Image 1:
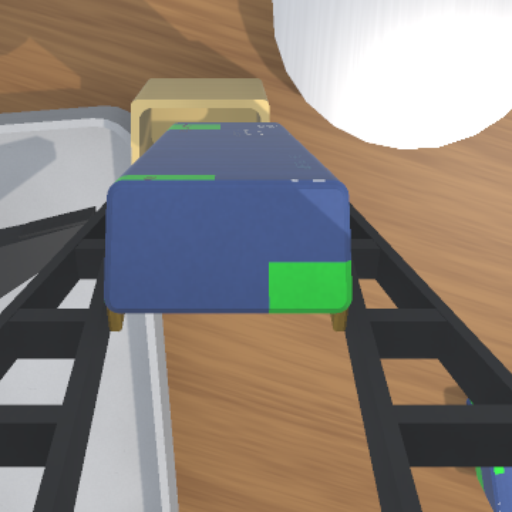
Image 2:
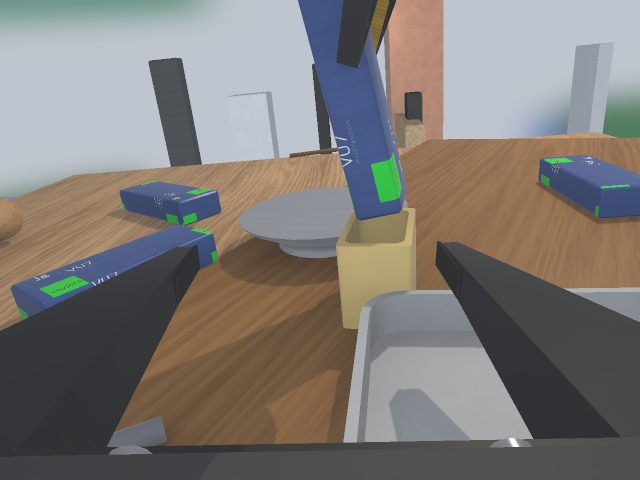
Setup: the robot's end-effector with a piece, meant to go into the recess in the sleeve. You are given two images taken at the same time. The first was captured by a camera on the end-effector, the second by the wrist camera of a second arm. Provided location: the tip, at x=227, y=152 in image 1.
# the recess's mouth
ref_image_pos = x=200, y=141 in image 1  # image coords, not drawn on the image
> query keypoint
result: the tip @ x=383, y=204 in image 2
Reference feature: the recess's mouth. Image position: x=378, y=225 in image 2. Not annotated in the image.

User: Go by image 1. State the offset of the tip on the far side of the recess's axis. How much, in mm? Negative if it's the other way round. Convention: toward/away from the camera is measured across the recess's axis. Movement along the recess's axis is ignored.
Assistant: 0.4

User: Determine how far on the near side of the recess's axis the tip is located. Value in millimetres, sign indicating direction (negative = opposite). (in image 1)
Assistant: -0.4

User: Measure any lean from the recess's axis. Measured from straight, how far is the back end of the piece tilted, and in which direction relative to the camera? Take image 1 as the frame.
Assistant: 10.7°, toward the camera

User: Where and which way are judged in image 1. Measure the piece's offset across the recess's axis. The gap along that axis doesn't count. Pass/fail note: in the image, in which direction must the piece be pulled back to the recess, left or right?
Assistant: Left
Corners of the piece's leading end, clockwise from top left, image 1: x=174, y=125, x=279, y=125, x=280, y=178, x=173, y=178
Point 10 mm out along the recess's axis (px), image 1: x=198, y=154
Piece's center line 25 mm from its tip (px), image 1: x=227, y=169
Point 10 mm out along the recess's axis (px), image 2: x=377, y=196
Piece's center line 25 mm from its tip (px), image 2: x=366, y=133
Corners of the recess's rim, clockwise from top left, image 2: x=358, y=210, x=409, y=209, x=404, y=243, x=343, y=243
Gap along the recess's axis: 5.2 mm
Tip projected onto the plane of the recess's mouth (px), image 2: x=384, y=218
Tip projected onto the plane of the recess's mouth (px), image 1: x=227, y=145
